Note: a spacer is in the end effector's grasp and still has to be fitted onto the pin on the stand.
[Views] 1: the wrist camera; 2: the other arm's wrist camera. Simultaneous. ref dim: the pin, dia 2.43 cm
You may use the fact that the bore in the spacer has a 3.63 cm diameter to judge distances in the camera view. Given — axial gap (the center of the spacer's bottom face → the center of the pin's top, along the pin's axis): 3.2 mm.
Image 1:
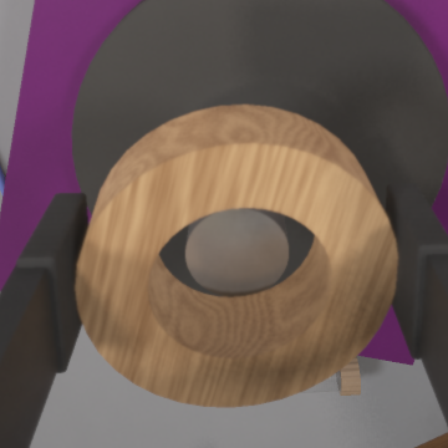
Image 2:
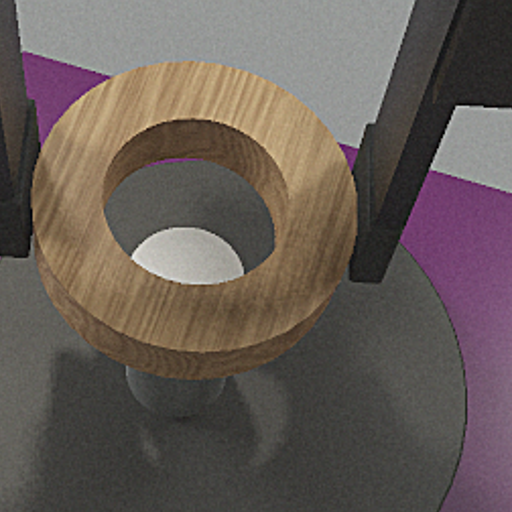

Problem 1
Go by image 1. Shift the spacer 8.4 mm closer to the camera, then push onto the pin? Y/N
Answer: No. That move goes the wrong way. Swing the spacer's rear end 3.2° left and 2.6° closer to the camera, pivoting on its leading end. Move the spacer 8.4 mm farther from the camera. Then slide it straight on.
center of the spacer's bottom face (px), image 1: (236, 232)
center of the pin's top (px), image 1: (237, 254)
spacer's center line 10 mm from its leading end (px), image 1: (239, 266)
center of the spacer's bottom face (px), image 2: (188, 235)
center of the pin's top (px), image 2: (185, 278)
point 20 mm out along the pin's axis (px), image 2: (190, 229)
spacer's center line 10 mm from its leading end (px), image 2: (193, 211)
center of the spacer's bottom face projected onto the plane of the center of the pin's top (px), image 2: (187, 242)
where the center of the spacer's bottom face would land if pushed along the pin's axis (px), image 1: (236, 222)
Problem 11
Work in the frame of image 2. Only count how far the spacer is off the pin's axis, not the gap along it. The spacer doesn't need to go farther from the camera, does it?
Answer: No, it doesn't.
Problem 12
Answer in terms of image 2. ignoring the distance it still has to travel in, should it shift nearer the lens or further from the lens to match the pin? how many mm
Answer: nearer the lens, 8.4 mm
